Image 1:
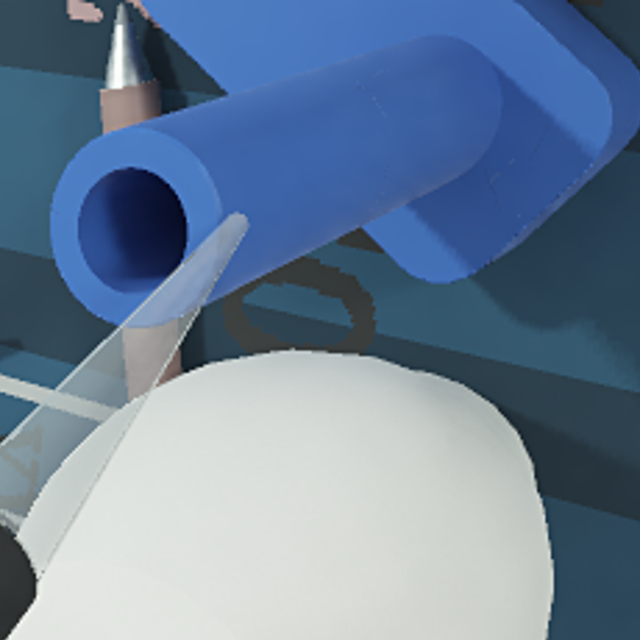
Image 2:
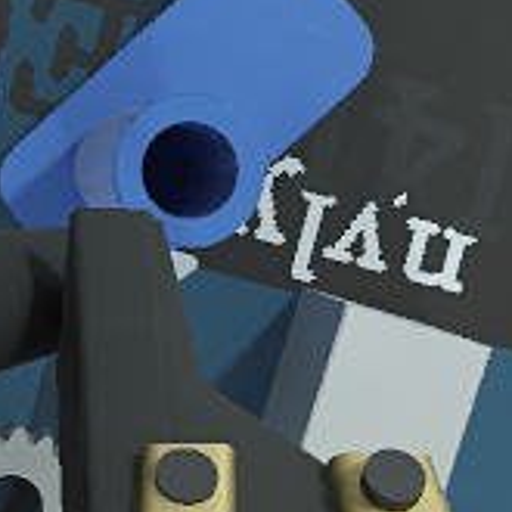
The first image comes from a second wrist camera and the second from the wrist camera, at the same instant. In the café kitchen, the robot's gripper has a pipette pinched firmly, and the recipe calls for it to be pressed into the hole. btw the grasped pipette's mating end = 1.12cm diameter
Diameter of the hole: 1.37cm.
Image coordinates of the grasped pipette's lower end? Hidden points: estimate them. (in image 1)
[238, 222]

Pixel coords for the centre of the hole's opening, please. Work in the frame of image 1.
[131, 232]

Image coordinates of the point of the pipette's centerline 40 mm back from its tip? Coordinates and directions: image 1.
[49, 466]

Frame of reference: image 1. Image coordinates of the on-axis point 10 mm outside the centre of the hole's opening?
[82, 251]

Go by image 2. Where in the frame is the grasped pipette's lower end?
[190, 263]

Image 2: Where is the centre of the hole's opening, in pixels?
[190, 170]

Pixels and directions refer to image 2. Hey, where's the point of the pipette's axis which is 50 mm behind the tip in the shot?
[88, 282]

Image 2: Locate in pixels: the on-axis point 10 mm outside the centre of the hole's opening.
[200, 170]

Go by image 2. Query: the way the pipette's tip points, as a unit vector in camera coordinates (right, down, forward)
[0.24, -0.07, 0.97]

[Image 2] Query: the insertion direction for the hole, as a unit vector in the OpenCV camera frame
[-0.11, -0.10, 0.99]

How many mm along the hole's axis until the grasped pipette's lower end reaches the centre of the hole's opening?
1 mm

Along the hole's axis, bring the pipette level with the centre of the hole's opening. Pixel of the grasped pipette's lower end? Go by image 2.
[189, 262]

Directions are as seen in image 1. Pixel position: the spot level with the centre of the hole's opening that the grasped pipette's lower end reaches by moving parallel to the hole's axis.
[240, 221]

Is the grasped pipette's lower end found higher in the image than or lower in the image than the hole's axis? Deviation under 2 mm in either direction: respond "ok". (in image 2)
lower

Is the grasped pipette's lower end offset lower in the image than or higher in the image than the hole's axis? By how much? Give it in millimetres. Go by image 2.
lower, 13 mm

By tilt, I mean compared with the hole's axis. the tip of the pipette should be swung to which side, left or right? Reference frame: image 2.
left

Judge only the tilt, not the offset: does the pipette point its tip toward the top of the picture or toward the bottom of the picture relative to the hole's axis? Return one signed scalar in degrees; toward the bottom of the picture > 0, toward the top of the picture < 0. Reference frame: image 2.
1.3

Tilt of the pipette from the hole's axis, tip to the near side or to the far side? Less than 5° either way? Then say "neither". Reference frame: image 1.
near side

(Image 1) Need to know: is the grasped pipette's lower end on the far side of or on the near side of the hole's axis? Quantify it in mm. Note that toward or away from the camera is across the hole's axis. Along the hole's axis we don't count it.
near side, 12 mm

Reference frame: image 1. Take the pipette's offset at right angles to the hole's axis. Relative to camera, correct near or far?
Far
